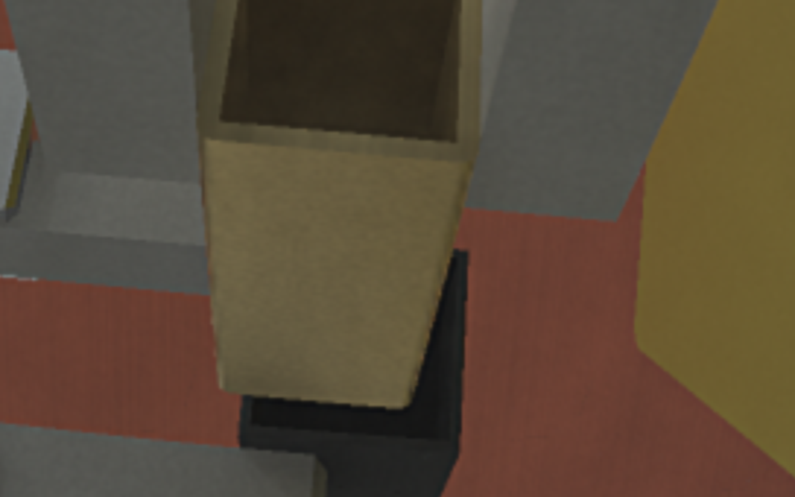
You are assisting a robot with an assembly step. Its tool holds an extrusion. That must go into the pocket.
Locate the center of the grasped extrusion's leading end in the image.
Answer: [321, 312]
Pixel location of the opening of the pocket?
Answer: [356, 339]
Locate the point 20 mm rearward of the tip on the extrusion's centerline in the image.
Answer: [330, 218]
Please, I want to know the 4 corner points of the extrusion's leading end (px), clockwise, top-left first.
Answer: [237, 221], [420, 237], [412, 409], [216, 391]
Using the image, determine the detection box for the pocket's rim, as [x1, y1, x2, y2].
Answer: [250, 242, 457, 440]
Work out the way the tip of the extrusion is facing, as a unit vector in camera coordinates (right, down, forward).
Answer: [-0.06, 0.50, 0.86]
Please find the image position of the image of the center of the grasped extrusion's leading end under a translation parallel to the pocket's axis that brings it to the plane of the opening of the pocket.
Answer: [321, 340]
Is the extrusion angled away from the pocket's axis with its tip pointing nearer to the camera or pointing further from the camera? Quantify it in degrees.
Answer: 5° nearer
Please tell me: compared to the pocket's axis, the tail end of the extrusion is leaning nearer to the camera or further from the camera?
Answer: further
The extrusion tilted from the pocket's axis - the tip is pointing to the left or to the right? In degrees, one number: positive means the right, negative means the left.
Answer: -1
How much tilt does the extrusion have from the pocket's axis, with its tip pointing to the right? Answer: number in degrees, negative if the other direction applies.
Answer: -1
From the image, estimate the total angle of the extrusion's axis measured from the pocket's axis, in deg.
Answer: 5
